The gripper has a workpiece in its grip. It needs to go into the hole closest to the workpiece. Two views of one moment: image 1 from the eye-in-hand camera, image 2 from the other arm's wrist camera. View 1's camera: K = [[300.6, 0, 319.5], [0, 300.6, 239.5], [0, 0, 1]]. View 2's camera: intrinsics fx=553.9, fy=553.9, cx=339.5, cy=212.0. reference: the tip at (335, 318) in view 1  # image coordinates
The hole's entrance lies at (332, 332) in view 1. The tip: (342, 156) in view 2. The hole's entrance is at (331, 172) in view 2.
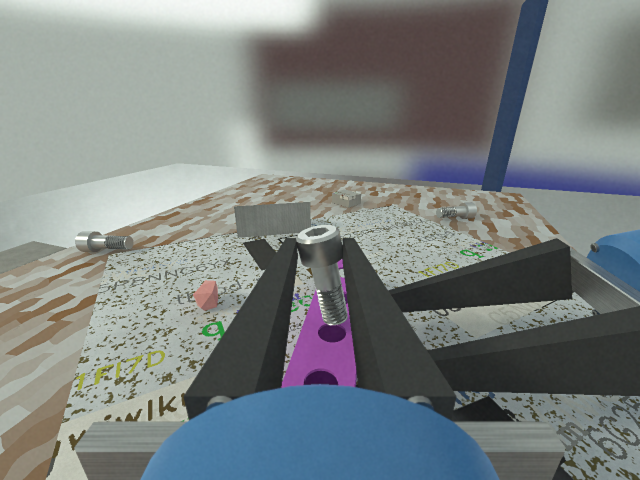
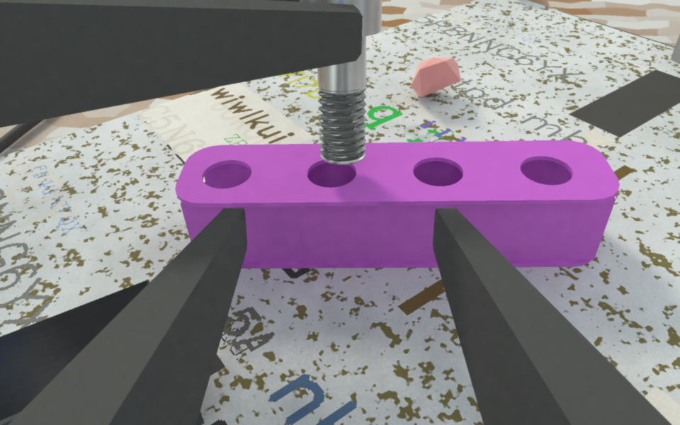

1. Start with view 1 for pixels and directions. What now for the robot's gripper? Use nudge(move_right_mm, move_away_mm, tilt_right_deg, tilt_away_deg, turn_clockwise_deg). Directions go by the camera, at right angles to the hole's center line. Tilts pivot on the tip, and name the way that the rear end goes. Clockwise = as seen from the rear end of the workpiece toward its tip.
nudge(-2.0, -4.0, 12, -2, 0)
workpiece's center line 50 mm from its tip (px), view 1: (319, 244)
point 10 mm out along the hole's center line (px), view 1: (332, 319)
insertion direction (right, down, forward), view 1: [0.00, 0.91, 0.40]
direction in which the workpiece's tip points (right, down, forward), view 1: [0.20, 0.92, 0.35]
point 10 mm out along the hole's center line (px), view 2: (330, 148)
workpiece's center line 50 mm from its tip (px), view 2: (340, 2)
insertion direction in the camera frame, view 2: [0.03, 0.77, 0.64]
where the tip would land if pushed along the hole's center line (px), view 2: (343, 175)
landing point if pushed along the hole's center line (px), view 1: (335, 328)
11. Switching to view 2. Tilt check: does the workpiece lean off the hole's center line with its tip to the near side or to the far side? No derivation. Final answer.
near side
